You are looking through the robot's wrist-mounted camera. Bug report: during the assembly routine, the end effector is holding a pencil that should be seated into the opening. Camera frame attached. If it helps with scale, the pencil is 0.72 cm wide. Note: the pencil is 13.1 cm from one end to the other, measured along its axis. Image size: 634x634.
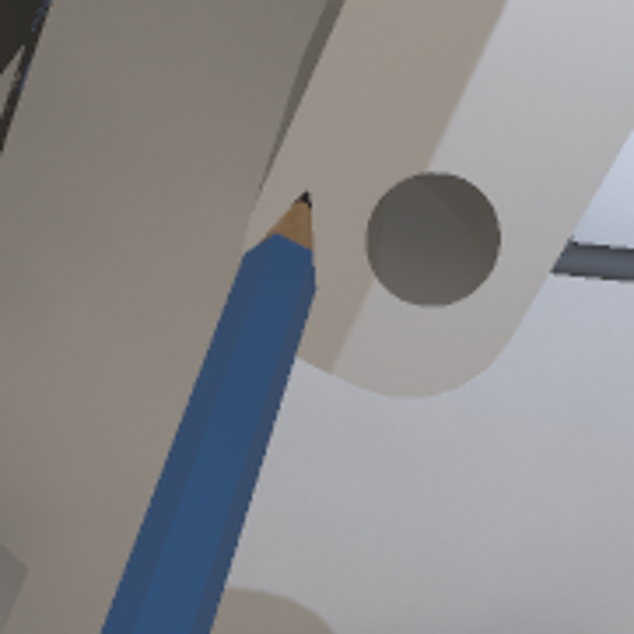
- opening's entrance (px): (432, 241)
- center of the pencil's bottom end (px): (306, 194)
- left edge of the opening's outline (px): (366, 229)
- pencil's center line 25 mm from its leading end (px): (262, 324)
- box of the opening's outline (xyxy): [365, 172, 500, 306]
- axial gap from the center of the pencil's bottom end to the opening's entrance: 7.4 mm
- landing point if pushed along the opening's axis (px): (313, 168)

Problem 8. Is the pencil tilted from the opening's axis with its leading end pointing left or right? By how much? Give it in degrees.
3° right

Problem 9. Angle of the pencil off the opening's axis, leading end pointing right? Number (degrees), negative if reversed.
3

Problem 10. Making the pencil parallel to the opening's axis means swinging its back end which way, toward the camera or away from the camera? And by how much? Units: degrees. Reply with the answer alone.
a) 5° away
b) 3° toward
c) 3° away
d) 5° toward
d

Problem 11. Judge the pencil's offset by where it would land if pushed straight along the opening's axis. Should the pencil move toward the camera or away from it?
away
